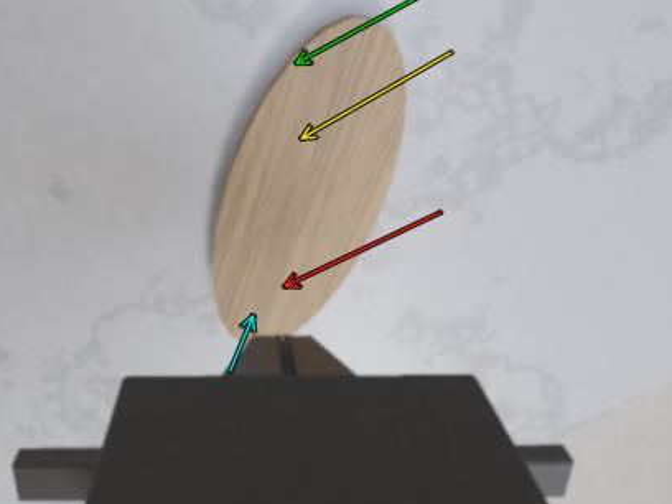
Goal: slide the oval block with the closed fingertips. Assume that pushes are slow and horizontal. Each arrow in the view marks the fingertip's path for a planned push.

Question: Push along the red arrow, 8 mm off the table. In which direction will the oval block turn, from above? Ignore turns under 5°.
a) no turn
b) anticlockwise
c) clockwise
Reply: c
